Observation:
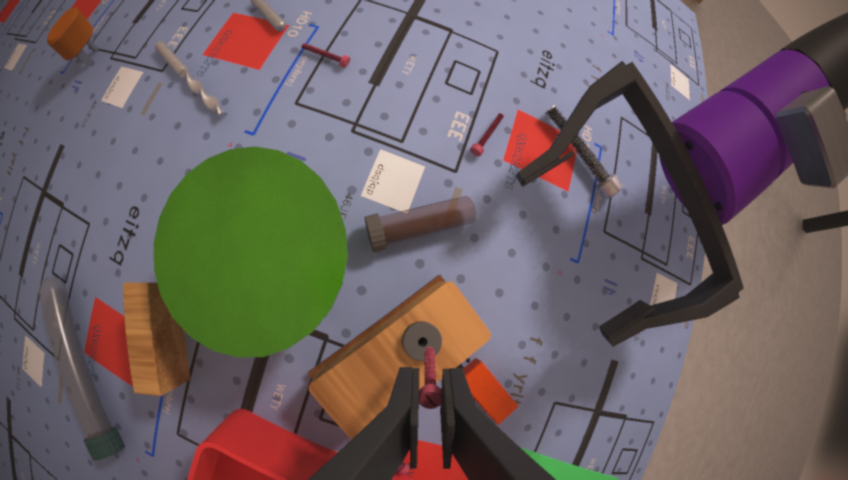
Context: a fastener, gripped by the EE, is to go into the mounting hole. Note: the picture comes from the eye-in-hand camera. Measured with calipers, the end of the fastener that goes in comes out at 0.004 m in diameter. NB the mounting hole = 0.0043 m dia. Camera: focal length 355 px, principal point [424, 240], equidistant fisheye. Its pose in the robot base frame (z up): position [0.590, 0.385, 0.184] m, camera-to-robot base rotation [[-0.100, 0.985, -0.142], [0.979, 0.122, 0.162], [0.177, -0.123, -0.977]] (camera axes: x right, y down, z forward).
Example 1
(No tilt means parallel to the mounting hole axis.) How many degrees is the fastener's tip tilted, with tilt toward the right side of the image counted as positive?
9.9°
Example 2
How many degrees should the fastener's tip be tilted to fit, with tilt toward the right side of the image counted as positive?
-9.9°
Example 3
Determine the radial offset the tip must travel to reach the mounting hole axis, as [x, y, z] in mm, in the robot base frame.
[-1.2, -0.1, 0.0]
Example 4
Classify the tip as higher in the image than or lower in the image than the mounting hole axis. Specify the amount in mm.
lower, 1.2 mm
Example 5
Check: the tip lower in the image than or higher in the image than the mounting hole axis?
lower
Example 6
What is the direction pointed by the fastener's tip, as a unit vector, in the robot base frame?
[-0.33, 0.14, -0.93]
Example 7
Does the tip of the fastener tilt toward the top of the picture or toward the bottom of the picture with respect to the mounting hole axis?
up
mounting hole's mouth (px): [422, 342]
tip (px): [429, 351]
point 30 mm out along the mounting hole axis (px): [437, 355]
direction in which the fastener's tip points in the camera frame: [0.00, -0.19, 0.98]
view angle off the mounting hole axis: 13.6°
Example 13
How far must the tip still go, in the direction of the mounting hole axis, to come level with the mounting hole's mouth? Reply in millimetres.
Can't tell exactly when looking along the axis: about 7 to 24 mm. A side view would settle it.
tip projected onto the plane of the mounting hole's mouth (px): [422, 344]
